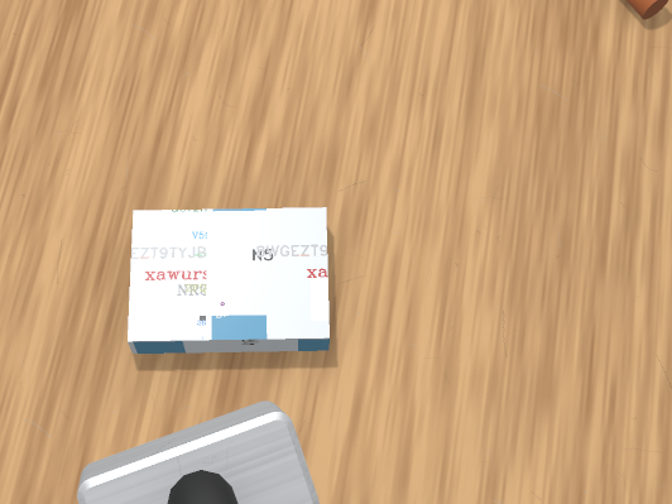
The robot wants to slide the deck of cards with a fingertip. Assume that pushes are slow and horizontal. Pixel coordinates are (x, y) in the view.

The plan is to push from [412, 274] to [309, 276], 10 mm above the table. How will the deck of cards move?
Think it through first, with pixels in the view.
In the view, it goes mostly left.
The center of mass is at [230, 279].
The push's line passes through the center of mass.
Pushing left, through the center of mass, slides it with almost no turn.
Answer: It slides along with almost no turn.
